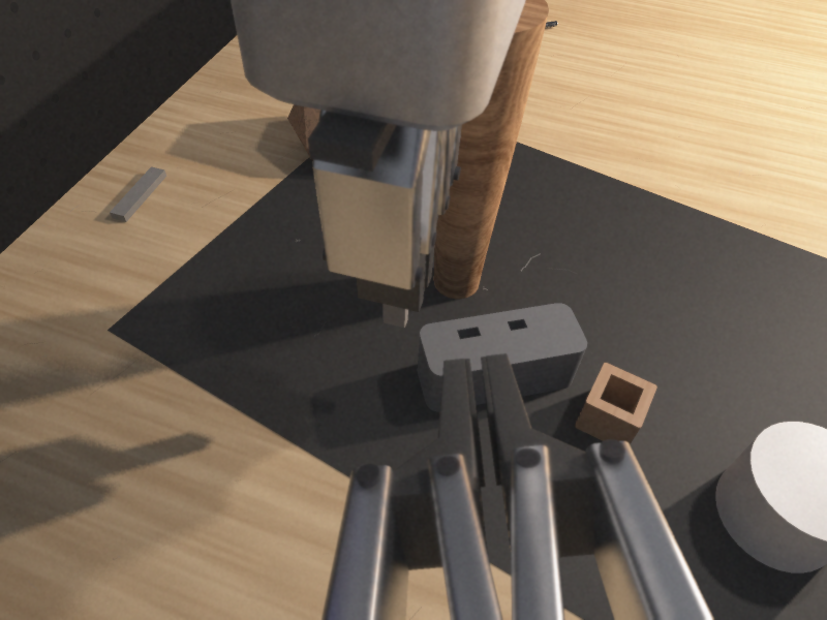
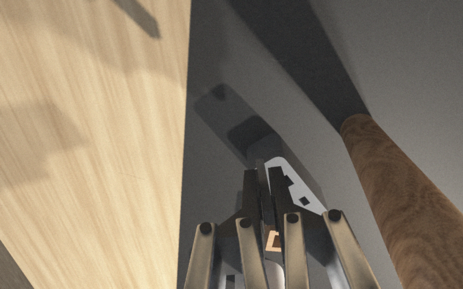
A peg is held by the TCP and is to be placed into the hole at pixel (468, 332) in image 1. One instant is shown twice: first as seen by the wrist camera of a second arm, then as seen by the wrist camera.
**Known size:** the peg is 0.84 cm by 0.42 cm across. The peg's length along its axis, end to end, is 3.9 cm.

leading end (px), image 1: (395, 321)
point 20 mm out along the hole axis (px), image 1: (474, 301)
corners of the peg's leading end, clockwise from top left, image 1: (386, 314), (407, 319), (404, 327), (383, 322)
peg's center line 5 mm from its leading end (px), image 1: (395, 312)
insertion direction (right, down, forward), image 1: [-0.03, 0.63, 0.78]
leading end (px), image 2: (260, 165)
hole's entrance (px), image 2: (287, 181)
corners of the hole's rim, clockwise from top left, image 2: (280, 178), (286, 174), (294, 183), (287, 187)
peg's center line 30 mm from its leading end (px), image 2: (267, 203)
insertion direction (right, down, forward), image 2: [0.01, -0.54, 0.84]
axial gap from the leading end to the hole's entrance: 16.2 mm
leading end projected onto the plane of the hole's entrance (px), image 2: (258, 148)
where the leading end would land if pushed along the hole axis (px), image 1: (395, 346)
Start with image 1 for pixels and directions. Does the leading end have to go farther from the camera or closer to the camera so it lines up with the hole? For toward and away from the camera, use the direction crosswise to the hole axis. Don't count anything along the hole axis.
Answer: farther
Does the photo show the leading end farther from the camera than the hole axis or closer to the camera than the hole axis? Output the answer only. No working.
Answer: closer
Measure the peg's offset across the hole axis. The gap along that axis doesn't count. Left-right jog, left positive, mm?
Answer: -28.7 mm
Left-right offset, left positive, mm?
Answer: 28.7 mm
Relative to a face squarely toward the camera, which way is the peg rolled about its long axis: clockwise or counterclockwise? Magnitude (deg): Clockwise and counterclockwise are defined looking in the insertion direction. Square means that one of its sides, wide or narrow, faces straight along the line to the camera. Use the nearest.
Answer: clockwise, 16°
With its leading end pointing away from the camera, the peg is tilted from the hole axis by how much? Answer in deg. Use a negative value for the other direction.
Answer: -2
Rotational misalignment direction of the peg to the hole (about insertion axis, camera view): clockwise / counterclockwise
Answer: clockwise
